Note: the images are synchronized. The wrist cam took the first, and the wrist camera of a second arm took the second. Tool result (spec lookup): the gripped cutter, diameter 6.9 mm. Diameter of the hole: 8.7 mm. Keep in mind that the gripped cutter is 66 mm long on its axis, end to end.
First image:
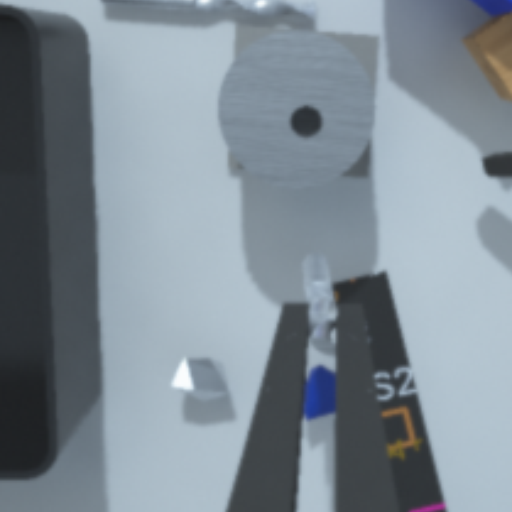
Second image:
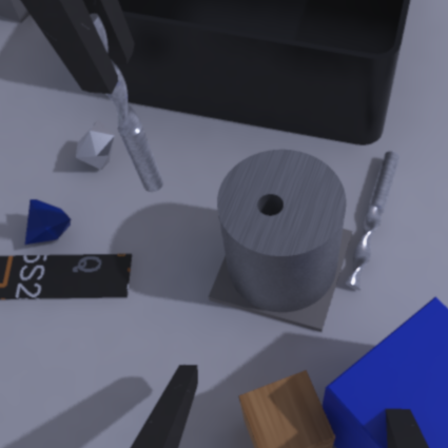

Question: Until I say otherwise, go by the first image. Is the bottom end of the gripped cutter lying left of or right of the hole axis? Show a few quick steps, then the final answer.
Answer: Leading end at (315, 264), hole at (306, 121)
Gap along the axis ≈ 2.0 mm
Pushed straight in, it lands at (315, 263)
Its miss has a component of 8.5 px right
Scale that way ≈ 3.67 px/mm
Offset = 8.5 / 3.67 = 2.3 mm
Final answer: Right
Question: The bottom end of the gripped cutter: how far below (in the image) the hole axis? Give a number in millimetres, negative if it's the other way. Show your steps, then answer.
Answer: Leading end at (315, 264), hole at (306, 121)
Gap along the axis ≈ 2.0 mm
Pushed straight in, it lands at (315, 263)
Its miss has a component of 141.3 px down in the image
Scale that way ≈ 3.63 px/mm
Offset = 141.3 / 3.63 = 38.9 mm
Final answer: 38.9
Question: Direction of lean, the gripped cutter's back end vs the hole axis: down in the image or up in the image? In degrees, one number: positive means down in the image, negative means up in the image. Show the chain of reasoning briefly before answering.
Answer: Leading end at (315, 264)
50 mm back along its center line: (322, 321)
If it were straight, that would be at (309, 315)
The difference has a component of 6.2 px down in the image
At about 4.42 px/mm, that's 6.2 / 4.42 = 1.4 mm
Its back end leans asin(1.4 / 50) = 2° that way, so its leading end points up in the image
Final answer: 2
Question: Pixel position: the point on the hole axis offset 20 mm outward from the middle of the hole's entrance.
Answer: (303, 127)
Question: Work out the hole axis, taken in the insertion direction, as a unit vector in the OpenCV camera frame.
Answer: [0.00, -0.14, 0.99]
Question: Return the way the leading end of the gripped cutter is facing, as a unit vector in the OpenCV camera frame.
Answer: [-0.05, -0.17, 0.98]
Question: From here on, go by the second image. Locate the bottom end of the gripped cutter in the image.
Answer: (153, 184)
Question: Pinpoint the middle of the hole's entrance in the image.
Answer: (270, 204)
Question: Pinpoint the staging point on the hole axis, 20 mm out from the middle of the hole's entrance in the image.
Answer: (269, 166)
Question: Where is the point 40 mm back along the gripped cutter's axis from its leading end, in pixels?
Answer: (118, 100)
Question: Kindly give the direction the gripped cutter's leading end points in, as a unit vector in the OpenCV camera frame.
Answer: [0.03, 0.41, 0.91]
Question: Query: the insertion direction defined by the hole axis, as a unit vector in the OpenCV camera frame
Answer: [-0.01, 0.45, 0.89]
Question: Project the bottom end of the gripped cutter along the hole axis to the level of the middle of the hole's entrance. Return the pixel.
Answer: (154, 188)
